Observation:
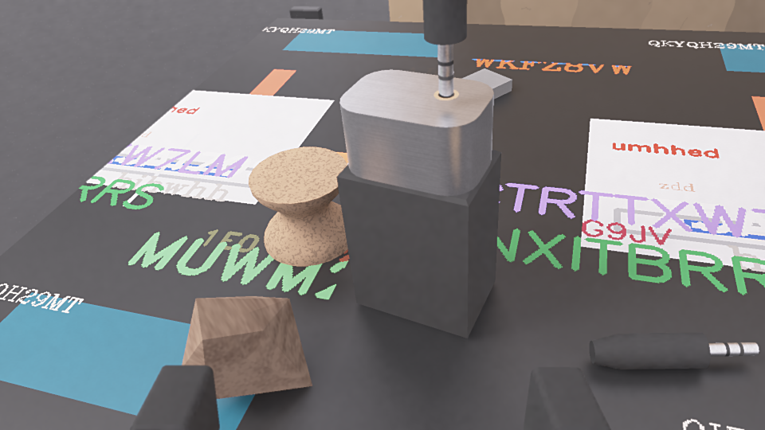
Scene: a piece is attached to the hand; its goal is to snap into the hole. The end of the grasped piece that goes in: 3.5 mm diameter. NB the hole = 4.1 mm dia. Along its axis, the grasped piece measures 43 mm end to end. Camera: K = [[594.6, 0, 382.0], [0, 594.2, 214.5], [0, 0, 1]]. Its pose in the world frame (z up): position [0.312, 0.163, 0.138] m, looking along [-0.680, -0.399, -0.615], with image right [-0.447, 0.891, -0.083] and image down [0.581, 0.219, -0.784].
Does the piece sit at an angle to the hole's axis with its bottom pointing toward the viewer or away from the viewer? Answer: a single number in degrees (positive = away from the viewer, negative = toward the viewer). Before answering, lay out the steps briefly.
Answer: Bottom at (446, 93)
20 mm back along its center line: (444, 9)
If it were straight, that would be at (444, 9)
The difference has a component of 0.1 px toward the viewer
At about 1.63 px/mm, that's 0.1 / 1.63 = 0.1 mm
Its back end leans asin(0.1 / 20) = 0° that way
Answer: 0
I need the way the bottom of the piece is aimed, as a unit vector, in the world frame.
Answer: [0.00, 0.00, -1.00]
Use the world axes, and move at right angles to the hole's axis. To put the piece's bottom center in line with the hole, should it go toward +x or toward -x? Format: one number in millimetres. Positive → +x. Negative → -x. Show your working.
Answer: Move to the right ≈ 0.0 mm, along [-0.38, 0.93, 0.00]
Move away from the viewer ≈ 5.2 mm, along [-0.93, -0.38, 0.00]
x: 0.0 × -0.38 + 5.2 × -0.93 = -4.8 mm
Answer: -4.8
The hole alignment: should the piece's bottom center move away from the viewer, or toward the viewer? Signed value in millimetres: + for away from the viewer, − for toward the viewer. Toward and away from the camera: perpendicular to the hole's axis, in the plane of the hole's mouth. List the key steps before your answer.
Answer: Bottom at (446, 93), hole at (446, 94)
Gap along the axis ≈ 2.8 mm
Pushed straight in, it lands at (446, 104)
Its miss has a component of 10.1 px toward the viewer
Scale that way ≈ 1.93 px/mm
Offset = 10.1 / 1.93 = 5.2 mm
Answer: +5.2
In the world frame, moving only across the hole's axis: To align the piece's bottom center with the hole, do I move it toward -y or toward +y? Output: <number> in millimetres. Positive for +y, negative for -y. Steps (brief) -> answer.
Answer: Move to the right ≈ 0.0 mm, along [-0.38, 0.93, 0.00]
Move away from the viewer ≈ 5.2 mm, along [-0.93, -0.38, 0.00]
y: 0.0 × 0.93 + 5.2 × -0.38 = -2.0 mm
Answer: -2.0
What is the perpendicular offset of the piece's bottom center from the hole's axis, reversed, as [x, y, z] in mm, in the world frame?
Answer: [-4.8, -2.0, 0.0]
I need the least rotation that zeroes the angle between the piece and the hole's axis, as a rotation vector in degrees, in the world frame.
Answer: [0, 0, 0]
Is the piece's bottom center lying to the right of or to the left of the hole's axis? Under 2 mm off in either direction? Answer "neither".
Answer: neither
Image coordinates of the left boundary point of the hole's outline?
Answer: (437, 94)
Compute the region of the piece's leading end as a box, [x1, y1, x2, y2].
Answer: [441, 91, 451, 96]
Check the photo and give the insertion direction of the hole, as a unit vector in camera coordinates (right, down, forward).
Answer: [0.08, 0.78, 0.62]
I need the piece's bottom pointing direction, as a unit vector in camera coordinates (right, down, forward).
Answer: [0.08, 0.78, 0.62]
